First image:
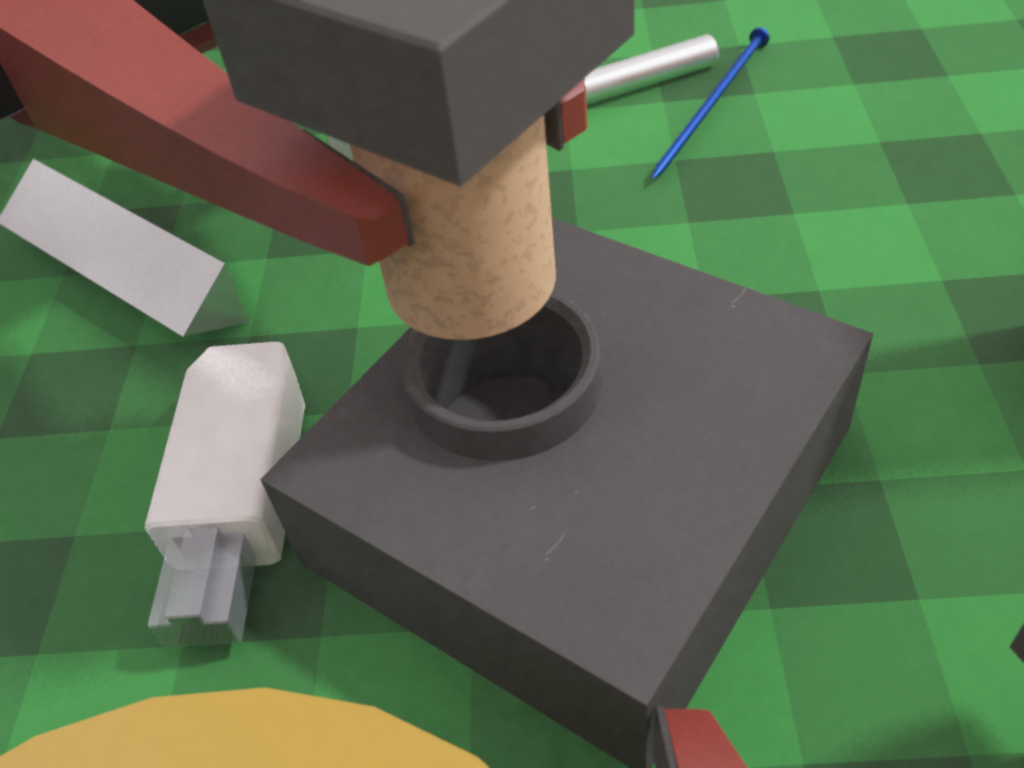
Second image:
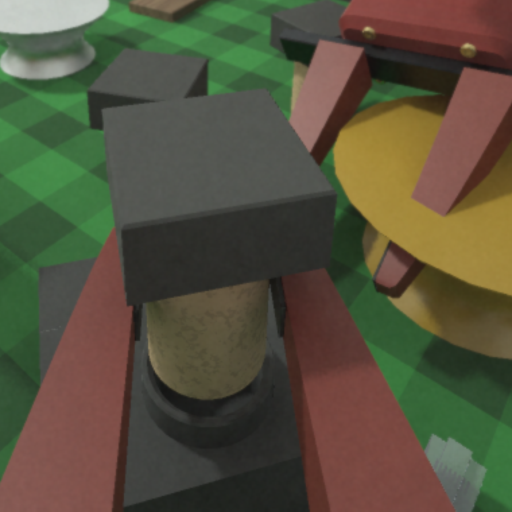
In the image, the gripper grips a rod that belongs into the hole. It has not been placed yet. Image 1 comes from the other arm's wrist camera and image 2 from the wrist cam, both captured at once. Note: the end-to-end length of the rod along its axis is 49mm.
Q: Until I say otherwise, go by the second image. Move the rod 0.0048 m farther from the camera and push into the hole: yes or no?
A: Yes. It's already straight, so go ahead.
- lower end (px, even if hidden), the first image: (471, 285)
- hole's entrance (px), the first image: (499, 351)
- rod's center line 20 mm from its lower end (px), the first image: (452, 166)
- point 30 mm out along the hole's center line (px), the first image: (473, 182)
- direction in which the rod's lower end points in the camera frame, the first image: [0.09, 0.66, 0.74]
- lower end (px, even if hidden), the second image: (207, 346)
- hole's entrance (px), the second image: (208, 358)
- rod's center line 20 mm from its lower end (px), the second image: (206, 272)
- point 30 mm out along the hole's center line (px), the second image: (209, 252)
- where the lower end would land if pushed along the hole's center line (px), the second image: (206, 379)
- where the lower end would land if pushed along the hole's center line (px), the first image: (480, 333)
